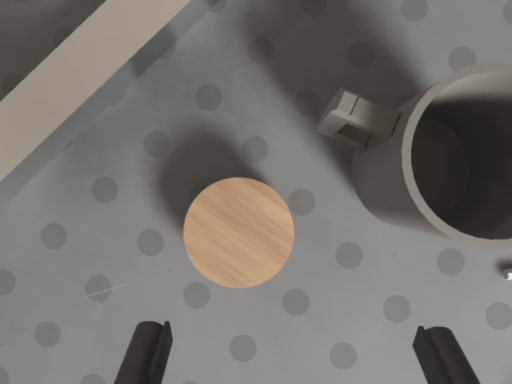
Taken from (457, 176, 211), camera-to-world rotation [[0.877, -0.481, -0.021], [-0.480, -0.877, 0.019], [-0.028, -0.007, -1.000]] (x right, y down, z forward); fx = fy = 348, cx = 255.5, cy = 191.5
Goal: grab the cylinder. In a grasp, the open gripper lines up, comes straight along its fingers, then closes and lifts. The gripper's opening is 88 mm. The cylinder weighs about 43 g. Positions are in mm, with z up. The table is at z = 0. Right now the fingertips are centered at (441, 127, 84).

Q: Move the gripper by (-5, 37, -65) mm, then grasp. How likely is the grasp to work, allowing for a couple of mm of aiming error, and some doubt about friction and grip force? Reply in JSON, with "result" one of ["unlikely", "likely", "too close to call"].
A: {"result": "likely"}

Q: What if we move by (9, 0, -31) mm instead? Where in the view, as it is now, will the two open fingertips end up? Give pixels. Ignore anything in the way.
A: (208, 294) and (404, 297)

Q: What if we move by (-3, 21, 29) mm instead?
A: (97, 309) and (411, 315)

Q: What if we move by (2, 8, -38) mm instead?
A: (189, 282) and (376, 284)
